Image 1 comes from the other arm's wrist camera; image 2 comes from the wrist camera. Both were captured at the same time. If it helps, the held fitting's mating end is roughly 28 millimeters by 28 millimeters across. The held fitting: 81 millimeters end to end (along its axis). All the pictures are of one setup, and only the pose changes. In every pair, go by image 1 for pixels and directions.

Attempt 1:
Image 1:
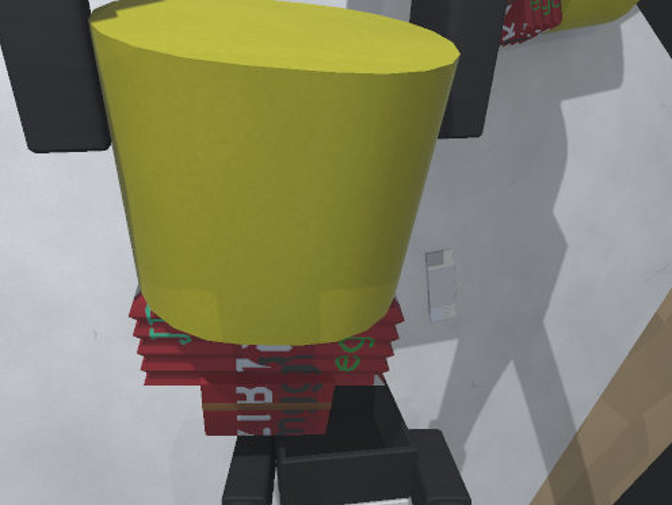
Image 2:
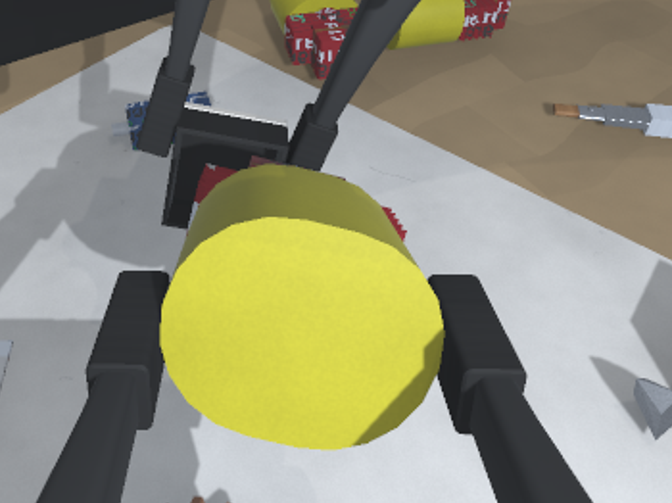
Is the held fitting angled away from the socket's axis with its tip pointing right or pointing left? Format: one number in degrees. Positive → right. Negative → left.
-4

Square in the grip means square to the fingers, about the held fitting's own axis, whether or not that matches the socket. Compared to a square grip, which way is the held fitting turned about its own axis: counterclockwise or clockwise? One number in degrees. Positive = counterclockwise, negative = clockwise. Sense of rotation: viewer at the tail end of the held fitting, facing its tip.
-13

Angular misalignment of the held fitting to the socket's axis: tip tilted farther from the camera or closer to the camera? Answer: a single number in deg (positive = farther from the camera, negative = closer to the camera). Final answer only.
12

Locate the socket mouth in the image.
x=337, y=409

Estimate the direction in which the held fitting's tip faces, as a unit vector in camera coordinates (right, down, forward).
[-0.09, 0.74, 0.67]

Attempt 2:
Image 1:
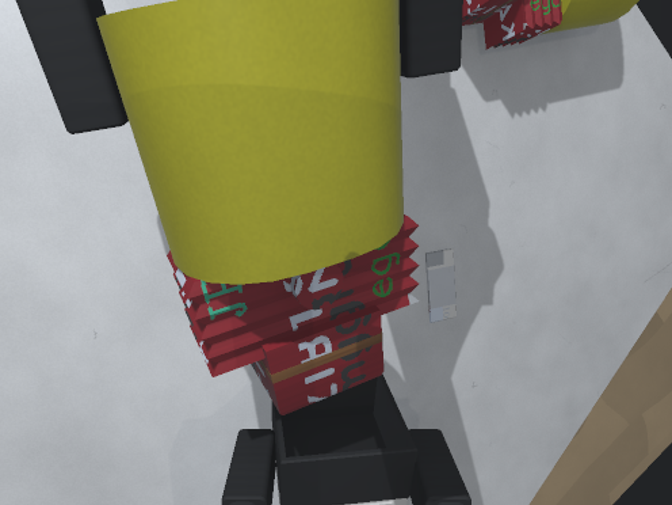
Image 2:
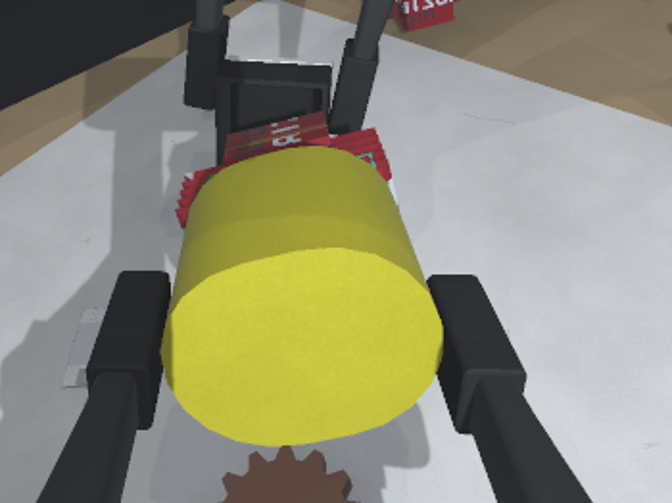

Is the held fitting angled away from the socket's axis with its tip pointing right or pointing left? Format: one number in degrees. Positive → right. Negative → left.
8

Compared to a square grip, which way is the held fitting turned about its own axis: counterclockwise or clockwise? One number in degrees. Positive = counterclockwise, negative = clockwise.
16

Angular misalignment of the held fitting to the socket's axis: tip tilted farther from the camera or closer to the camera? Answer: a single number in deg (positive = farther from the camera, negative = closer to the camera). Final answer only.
4

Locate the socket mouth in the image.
x=337, y=409

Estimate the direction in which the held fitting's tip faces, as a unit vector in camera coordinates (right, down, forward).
[0.13, 0.83, 0.55]

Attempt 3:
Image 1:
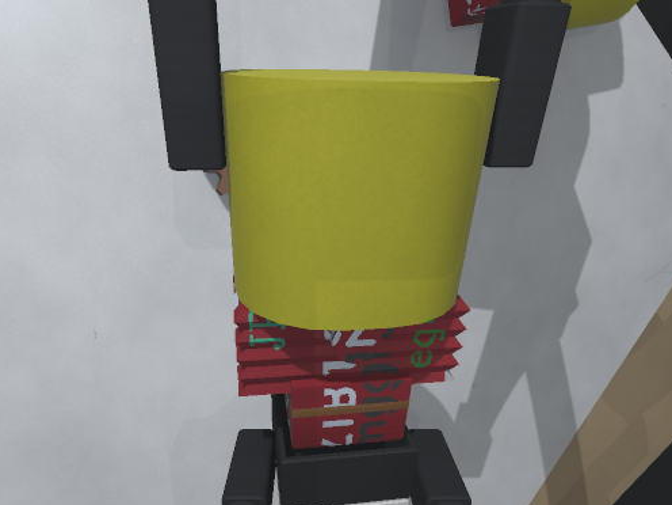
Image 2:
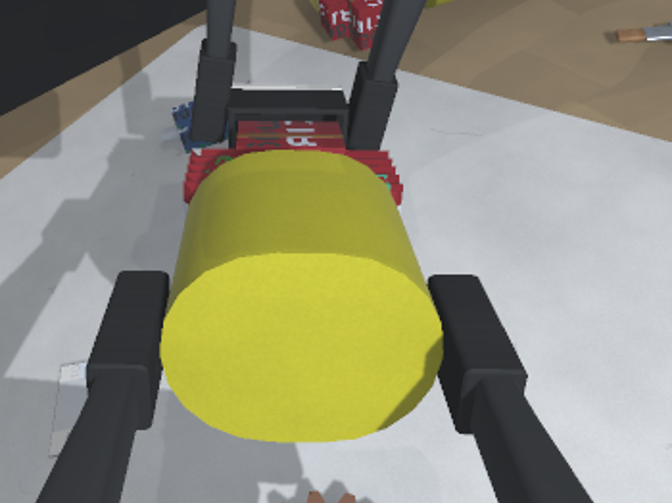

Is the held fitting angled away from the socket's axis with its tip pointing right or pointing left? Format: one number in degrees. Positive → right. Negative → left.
0

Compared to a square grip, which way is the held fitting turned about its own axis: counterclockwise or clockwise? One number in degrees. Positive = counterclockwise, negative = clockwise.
0

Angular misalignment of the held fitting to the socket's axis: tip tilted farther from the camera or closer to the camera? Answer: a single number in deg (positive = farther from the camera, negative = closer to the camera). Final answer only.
0

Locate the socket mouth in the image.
x=337, y=409

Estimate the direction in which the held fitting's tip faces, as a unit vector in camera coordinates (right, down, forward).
[-0.02, 0.86, 0.50]
